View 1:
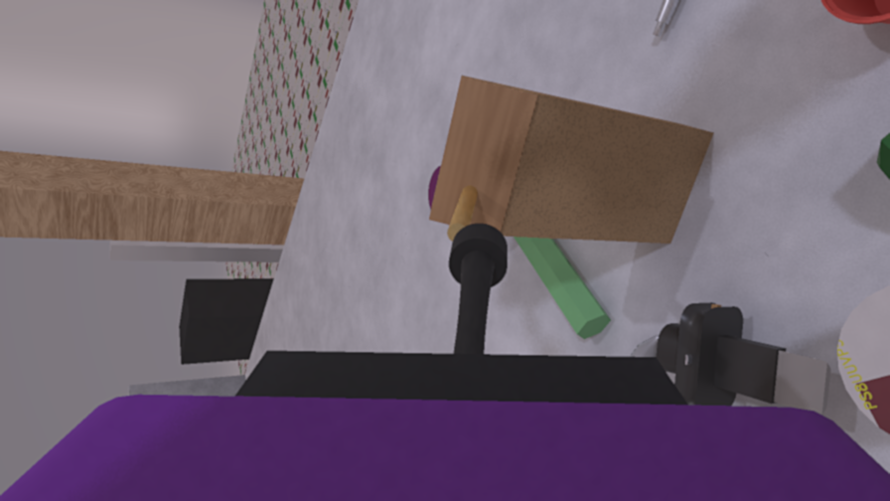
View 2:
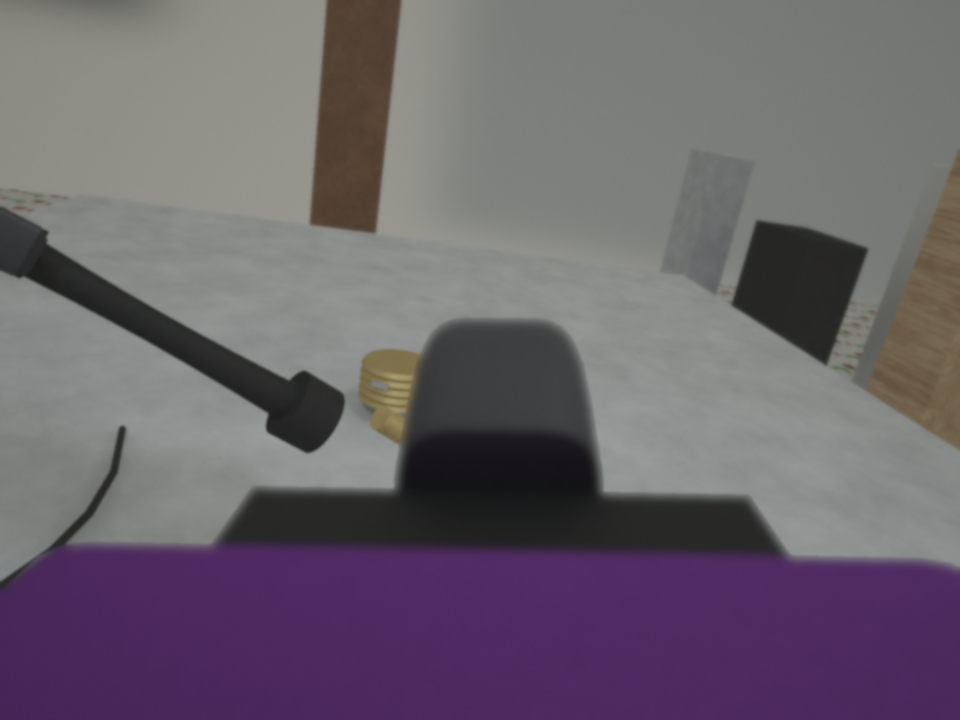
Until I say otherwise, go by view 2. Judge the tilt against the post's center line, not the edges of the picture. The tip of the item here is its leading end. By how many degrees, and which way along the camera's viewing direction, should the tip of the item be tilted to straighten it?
9° away from the camera
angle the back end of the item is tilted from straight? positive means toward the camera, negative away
-9°
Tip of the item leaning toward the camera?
Yes
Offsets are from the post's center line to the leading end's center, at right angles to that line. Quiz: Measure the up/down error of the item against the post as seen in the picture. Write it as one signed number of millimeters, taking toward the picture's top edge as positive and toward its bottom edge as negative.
-7.7 mm
